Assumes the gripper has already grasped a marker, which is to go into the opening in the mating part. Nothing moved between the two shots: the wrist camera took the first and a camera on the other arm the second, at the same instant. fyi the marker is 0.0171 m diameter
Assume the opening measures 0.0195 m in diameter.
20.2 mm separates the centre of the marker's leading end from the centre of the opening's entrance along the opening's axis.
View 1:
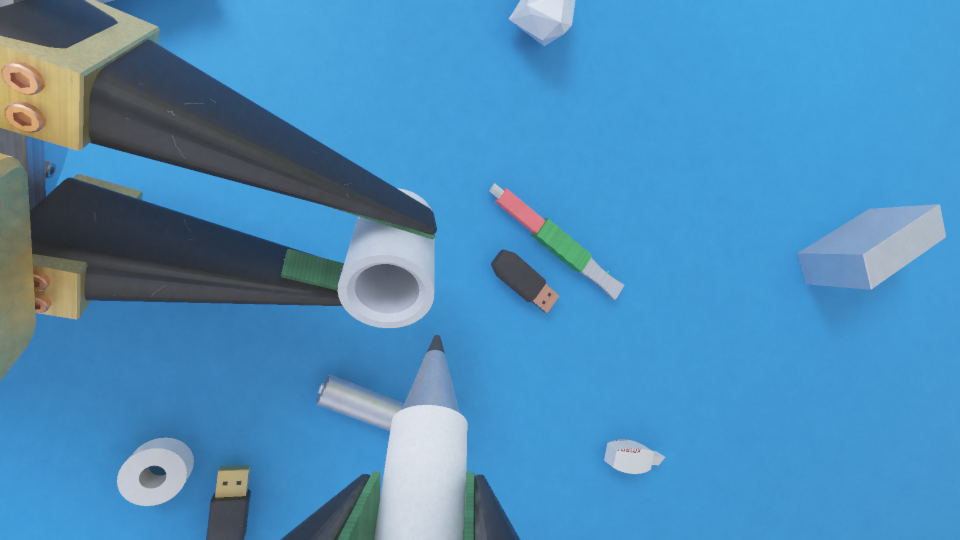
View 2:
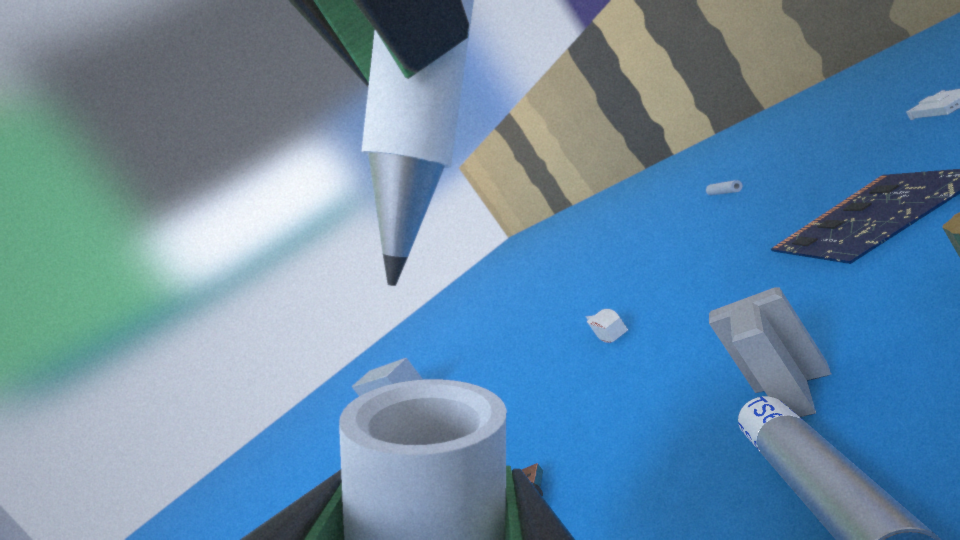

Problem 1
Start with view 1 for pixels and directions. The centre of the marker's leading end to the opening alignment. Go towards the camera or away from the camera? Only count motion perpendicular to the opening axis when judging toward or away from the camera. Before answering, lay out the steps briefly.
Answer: View 1: leading end at [437, 336], opening at [386, 293]
View 2: leading end at [391, 285], opening at [424, 410]
Let g be the gap along the axis, d the offset away from view 1's camera, and s the offset to the right in view 1
s ≈ 15.0 mm
In view 1 it looks 9.6 mm out along the axis: 0.64 g + 0.76 d - 0.07 s = 9.6
In view 2 it looks 24.2 mm out along the axis: 0.91 g + 0.09 d + 0.41 s = 24.2
Solving: g = 20.1 mm, d = -2.9 mm
Answer: Away
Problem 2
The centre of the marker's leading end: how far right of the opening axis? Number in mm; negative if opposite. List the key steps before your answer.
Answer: Leading end at [437, 336], opening at [386, 293]
Gap along the axis ≈ 20.2 mm
Pushed straight in, it lands at [437, 289]
Its miss has a component of 50.0 px right
Scale that way ≈ 3.33 px/mm
Offset = 50.0 / 3.33 = 15.0 mm
Answer: 15.0
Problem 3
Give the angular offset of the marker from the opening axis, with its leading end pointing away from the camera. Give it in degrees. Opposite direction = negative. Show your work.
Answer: If it were straight, the marker would be seen about 45° from end-on
It's seen about 53° from end-on
Its rear end leans 53 - 45 = 8° away from the camera, so its leading end points towards the camera
Answer: -8
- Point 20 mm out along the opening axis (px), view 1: [379, 341]
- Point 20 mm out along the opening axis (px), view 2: [422, 298]
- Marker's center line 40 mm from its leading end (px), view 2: [417, 77]
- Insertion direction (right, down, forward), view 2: [0.00, 0.99, 0.13]
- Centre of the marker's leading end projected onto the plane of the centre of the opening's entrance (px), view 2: [394, 381]
